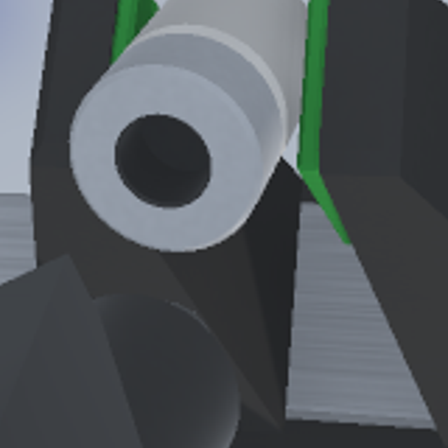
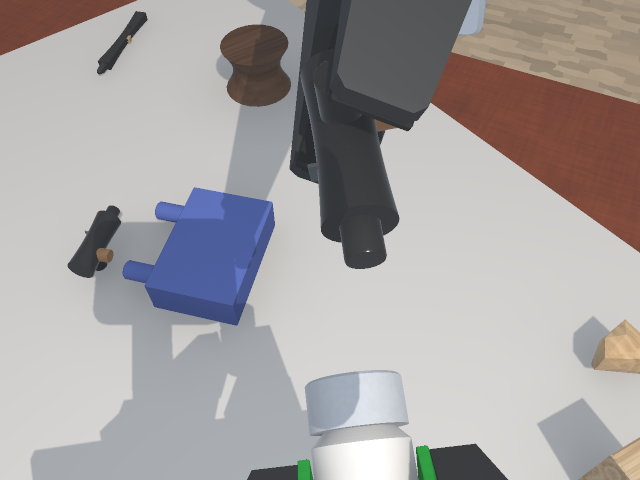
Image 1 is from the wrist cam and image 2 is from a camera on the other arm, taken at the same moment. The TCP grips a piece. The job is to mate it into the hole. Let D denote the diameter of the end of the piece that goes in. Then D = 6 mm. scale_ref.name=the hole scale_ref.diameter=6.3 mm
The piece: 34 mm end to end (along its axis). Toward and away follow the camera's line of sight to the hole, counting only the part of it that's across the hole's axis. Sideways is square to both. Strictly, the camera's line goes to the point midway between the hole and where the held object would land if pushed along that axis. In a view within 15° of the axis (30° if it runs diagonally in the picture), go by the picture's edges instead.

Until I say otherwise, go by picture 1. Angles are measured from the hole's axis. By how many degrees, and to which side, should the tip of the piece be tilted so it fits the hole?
3° to the left
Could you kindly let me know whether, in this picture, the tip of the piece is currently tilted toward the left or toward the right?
The tip is tilted toward the right.
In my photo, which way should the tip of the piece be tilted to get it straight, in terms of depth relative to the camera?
Toward the camera
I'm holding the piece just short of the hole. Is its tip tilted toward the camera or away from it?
Away from the camera.
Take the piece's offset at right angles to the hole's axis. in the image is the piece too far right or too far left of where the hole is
too far right
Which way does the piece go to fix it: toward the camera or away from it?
Toward the camera, 2.0 mm.
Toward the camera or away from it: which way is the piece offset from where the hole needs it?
Away
